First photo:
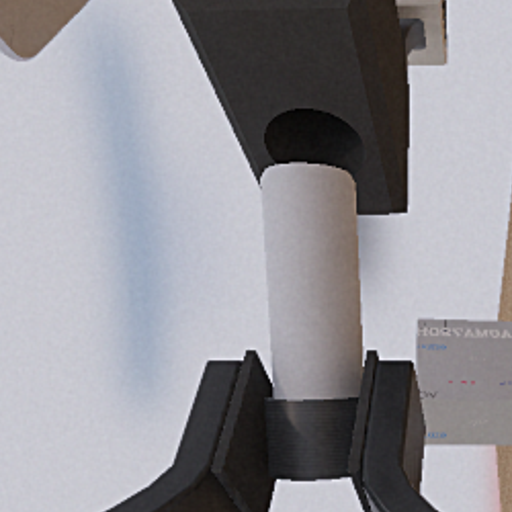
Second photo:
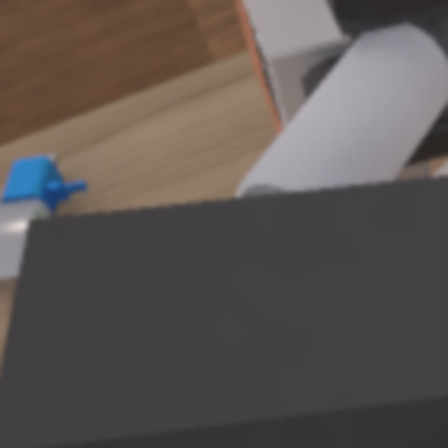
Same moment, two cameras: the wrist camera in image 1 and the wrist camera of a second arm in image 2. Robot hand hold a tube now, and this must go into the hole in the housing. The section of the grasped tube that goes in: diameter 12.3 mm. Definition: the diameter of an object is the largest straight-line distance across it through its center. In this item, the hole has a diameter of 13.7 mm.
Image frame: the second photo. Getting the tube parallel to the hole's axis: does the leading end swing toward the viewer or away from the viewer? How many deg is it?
toward, 7°
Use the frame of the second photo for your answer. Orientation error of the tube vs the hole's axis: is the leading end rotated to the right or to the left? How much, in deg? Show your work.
Leading end at (286, 227)
30 mm back along its center line: (405, 68)
If it were straight, that would be at (283, 65)
The difference has a component of 120.6 px to the right
At about 8.45 px/mm, that's 120.6 / 8.45 = 14.3 mm
Its back end leans asin(14.3 / 30) = 28° that way, so its leading end points to the left
=> left, 28°
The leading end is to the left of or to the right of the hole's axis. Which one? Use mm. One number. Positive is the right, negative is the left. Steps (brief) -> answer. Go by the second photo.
Leading end at (286, 227), hole at (304, 267)
Gap along the axis ≈ 6.3 mm
Pushed straight in, it lands at (287, 268)
Its miss has a component of 17.1 px to the left
Scale that way ≈ 10.11 px/mm
Offset = 17.1 / 10.11 = 1.7 mm
=> -1.7
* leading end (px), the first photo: (308, 174)
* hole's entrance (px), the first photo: (315, 148)
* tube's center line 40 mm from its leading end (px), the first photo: (324, 466)
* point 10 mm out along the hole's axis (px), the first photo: (310, 204)
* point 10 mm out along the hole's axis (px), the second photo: (302, 204)
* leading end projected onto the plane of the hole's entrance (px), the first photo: (311, 139)
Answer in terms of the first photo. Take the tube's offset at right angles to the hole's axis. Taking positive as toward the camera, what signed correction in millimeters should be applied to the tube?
-1.6 mm
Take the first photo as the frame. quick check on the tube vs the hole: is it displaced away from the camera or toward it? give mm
toward the camera, 1.6 mm
